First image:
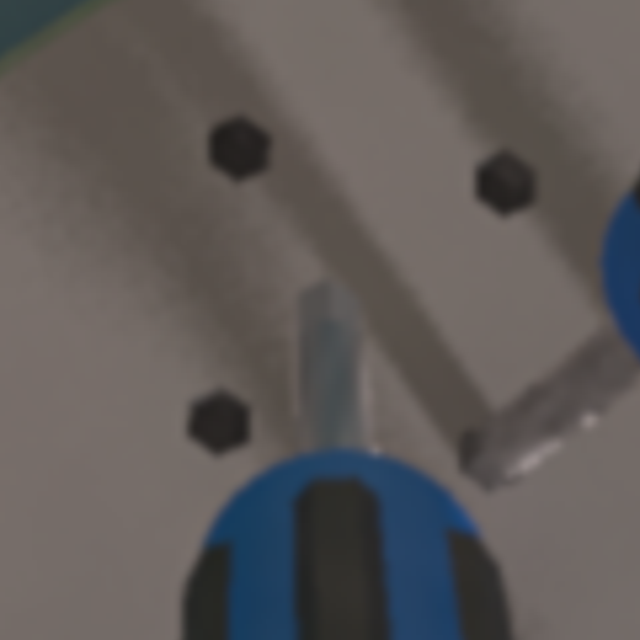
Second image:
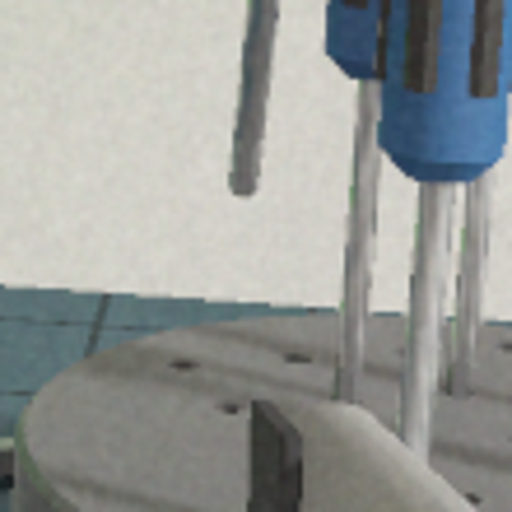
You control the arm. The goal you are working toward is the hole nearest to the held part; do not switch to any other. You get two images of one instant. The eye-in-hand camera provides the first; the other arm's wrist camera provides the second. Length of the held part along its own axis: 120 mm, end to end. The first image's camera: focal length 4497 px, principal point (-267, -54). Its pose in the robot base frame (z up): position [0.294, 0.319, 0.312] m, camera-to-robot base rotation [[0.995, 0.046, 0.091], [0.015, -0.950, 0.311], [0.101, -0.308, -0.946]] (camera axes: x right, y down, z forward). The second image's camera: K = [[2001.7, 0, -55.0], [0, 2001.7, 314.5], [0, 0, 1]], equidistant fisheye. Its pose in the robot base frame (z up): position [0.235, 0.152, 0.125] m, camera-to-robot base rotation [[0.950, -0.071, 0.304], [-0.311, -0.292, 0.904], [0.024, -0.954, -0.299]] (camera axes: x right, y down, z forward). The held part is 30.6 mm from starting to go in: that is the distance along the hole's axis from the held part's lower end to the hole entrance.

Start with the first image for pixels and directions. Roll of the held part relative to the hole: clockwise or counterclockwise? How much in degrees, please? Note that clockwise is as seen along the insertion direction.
4 degrees counterclockwise

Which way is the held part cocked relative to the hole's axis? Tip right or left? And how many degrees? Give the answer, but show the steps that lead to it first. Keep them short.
Tip at (326, 310)
50 mm back along its center line: (342, 570)
If it were straight, that would be at (566, 65)
The difference has a component of 212.2 px left
At about 20.89 px/mm, that's 212.2 / 20.89 = 10.2 mm
Its top leans asin(10.2 / 50) = 12° that way, so its tip points right
Answer: 12 degrees right

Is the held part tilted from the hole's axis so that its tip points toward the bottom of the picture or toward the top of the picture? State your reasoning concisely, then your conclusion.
Tip at (326, 310)
50 mm back along its center line: (342, 570)
If it were straight, that would be at (566, 65)
The difference has a component of 478.2 px toward the bottom of the picture
At about 20.84 px/mm, that's 478.2 / 20.84 = 22.9 mm
Its top leans asin(22.9 / 50) = 27° that way, so its tip points toward the top of the picture
Answer: Up

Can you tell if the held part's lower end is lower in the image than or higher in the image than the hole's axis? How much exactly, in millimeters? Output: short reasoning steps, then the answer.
Tip at (326, 310), hole at (219, 421)
Gap along the axis ≈ 30.6 mm
Pushed straight in, it lands at (219, 421)
Its miss has a component of 0.6 px toward the top of the picture
Scale that way ≈ 15.37 px/mm
Offset = 0.6 / 15.37 = 0.0 mm
Answer: 0.0 mm

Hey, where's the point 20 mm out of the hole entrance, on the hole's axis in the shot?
(287, 352)

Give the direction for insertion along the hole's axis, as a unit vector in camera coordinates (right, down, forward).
[-0.10, 0.31, 0.95]

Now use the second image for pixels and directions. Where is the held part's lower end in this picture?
(242, 189)

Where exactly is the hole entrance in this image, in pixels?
(227, 408)

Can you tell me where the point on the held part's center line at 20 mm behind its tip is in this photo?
(255, 73)

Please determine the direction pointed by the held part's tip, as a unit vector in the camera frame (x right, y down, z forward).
[0.02, 0.68, 0.74]

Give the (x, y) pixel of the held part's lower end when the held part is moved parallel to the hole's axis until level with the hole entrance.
(227, 407)

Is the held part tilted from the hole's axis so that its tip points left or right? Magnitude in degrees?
2 degrees left
